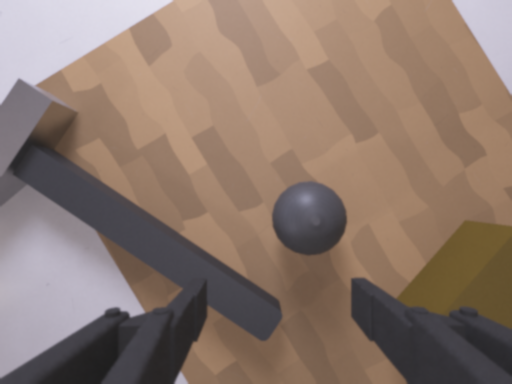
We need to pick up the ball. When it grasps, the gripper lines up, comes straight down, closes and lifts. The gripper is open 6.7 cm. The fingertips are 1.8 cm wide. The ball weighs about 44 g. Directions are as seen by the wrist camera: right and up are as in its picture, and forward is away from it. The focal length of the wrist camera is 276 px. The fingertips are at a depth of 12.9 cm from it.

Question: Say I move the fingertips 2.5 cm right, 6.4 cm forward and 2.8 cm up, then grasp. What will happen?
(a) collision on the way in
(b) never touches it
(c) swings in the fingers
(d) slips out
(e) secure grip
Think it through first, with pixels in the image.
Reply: Open fingertips: (258, 221) and (354, 221)
Their height above the table: 2.9 cm
Way in: clear.
The fingers overlap it by 2.3 cm from their tips.
Width at the pads: 5.0 cm
Once gripped, the pads press on it about 10° from head-on.
Weight: about 44 g
Center of mass: (308, 217), 0.2 cm horizontally from the middle of where it's gripped
The pads can hold that.
Answer: e

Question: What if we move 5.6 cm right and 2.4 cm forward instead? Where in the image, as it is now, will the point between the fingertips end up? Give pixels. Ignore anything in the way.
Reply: (376, 280)

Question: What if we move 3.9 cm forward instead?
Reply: (273, 272)

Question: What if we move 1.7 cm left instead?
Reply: (243, 297)
